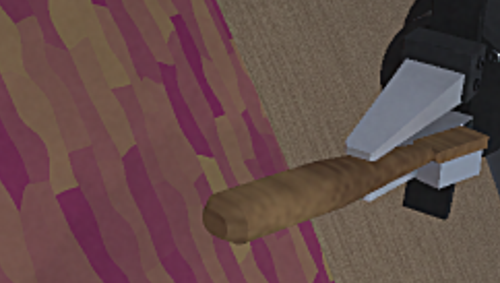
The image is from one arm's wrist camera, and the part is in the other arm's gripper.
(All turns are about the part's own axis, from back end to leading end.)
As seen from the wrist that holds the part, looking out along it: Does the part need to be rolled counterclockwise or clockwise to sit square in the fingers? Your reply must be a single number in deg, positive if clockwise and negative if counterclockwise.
-4
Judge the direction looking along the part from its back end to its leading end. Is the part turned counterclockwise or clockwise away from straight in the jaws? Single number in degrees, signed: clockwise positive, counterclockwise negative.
+4
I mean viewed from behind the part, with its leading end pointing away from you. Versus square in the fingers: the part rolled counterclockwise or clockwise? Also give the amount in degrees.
Clockwise, 4°
